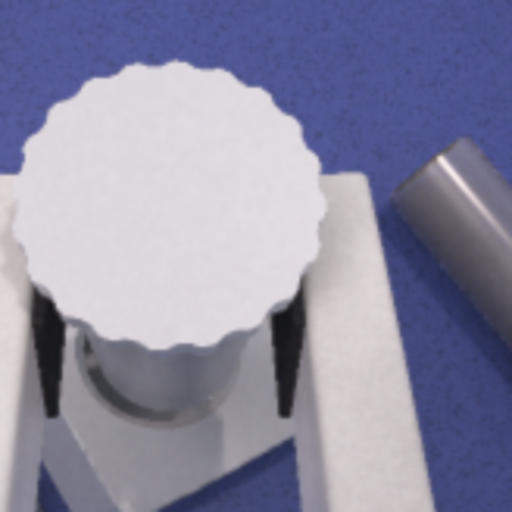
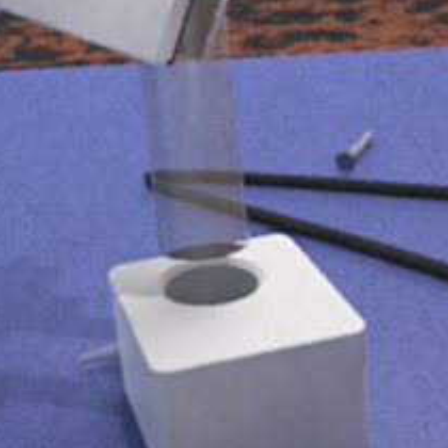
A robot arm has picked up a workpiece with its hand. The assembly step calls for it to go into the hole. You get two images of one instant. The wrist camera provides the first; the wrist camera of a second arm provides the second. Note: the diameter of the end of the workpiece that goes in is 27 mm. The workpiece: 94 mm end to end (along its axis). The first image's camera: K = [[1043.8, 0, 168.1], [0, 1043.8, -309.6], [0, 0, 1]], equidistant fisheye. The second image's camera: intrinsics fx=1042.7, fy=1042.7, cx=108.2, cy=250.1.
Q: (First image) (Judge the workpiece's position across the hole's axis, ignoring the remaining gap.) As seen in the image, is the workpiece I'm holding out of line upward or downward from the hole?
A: downward
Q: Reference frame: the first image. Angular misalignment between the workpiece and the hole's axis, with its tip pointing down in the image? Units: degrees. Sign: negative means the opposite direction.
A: -5
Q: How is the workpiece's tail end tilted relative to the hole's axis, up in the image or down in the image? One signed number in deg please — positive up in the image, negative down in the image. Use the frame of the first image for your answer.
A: -5
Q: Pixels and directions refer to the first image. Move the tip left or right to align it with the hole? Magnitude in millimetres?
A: right, 0.4 mm
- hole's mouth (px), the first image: (159, 350)
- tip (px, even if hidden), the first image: (168, 344)
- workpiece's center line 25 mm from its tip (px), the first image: (168, 320)
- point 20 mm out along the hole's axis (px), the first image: (184, 325)
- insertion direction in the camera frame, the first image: [-0.24, 0.75, 0.62]
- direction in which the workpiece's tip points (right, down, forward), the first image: [0.00, 0.71, 0.70]
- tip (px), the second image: (204, 251)
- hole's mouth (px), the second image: (210, 280)
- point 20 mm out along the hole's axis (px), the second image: (204, 220)
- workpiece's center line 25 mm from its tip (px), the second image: (195, 169)
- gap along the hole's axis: 9.5 mm
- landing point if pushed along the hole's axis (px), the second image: (207, 279)
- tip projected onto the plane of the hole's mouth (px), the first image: (157, 355)
